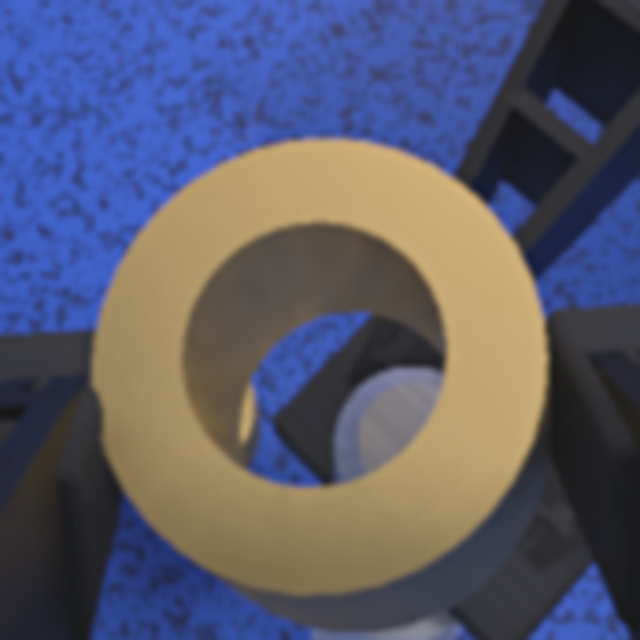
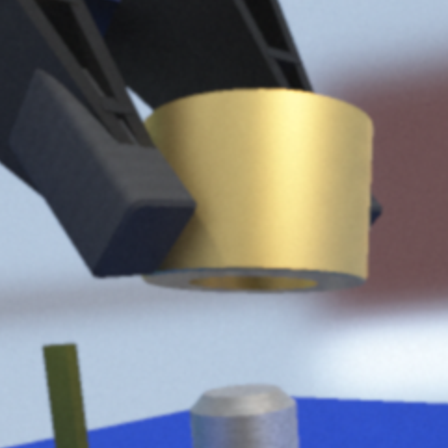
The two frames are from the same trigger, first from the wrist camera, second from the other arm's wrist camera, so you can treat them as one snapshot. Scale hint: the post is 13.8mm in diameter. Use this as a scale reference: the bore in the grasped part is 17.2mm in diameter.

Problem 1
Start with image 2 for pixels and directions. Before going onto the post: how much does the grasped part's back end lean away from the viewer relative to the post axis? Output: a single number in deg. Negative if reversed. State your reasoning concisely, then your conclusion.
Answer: If it were straight, the grasped part would be seen about 90° from end-on
It's seen about 96° from end-on
Its back end leans 96 - 90 = 6° away from the viewer, so its leading end points toward the viewer
Answer: 6
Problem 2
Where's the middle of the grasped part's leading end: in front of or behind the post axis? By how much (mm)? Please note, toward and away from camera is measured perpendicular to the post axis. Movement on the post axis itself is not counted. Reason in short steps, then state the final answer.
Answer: Image 2: leading end at (252, 283), post at (241, 390)
Image 1: leading end at (352, 423), post at (416, 441)
Let g be the gap along the axis, d the offset away from image 2's camera, and s the offset to the right in image 2
s ≈ 2.5 mm
In image 2 it looks 13.9 mm out along the axis: 0.99 g + 0.15 d = 13.9
In image 1 it looks 0.2 mm out along the axis: 0.24 g - 0.82 d + 0.52 s = 0.2
Solving: g = 13.2 mm, d = 5.2 mm
Answer: 5.2 mm behind
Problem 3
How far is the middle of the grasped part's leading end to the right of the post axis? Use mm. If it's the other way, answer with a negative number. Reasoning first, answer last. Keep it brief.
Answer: Leading end at (252, 283), post at (241, 390)
Gap along the axis ≈ 13.3 mm
Pushed straight on, it lands at (259, 382)
Its miss has a component of 18.9 px to the right
Scale that way ≈ 7.54 px/mm
Offset = 18.9 / 7.54 = 2.5 mm
Answer: 2.5
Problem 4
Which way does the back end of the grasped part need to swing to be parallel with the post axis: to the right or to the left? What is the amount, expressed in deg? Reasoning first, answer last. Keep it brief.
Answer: Leading end at (252, 283)
10 mm back along its center line: (254, 205)
If it were straight, that would be at (247, 204)
The difference has a component of 7.2 px to the right
At about 7.7 px/mm, that's 7.2 / 7.7 = 0.9 mm
Its back end leans asin(0.9 / 10) = 5° that way, so its leading end points to the left
Answer: 5 degrees left
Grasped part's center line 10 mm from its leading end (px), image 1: (332, 387)
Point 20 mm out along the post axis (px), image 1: (430, 373)
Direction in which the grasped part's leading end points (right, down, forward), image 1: [0.21, 0.49, 0.85]
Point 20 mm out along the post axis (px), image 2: (229, 230)
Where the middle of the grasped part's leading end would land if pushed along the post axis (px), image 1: (350, 463)
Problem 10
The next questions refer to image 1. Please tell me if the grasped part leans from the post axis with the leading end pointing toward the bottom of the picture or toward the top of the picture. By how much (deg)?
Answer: 0 degrees
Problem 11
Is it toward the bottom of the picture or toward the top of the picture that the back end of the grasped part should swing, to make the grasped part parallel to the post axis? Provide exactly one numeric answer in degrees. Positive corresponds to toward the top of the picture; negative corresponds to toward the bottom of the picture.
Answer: 0
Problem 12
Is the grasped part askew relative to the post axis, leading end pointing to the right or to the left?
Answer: Right
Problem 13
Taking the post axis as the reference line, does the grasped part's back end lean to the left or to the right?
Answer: Left
